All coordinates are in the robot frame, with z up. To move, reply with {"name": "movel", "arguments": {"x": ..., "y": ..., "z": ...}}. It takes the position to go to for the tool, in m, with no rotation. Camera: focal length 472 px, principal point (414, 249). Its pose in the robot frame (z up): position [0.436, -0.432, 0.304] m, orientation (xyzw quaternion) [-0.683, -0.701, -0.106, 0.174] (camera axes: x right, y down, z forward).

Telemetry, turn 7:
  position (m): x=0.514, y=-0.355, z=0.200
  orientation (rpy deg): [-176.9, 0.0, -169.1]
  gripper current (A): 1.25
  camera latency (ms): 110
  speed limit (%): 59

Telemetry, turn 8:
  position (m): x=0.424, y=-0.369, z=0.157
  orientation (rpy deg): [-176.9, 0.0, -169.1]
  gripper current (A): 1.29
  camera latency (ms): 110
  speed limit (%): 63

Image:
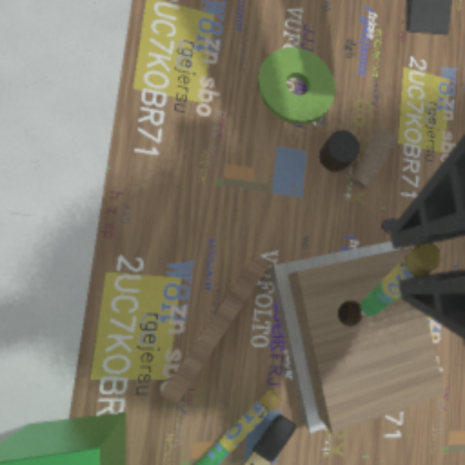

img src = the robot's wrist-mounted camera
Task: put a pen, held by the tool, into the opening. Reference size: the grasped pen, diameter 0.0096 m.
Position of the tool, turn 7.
x=0.514, y=-0.355, z=0.200
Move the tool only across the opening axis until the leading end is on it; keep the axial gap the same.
{"name": "movel", "arguments": {"x": 0.424, "y": -0.370, "z": 0.157}}
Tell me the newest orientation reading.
[-176.9, 0.0, -169.1]
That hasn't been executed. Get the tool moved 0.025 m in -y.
{"name": "movel", "arguments": {"x": 0.424, "y": -0.394, "z": 0.157}}
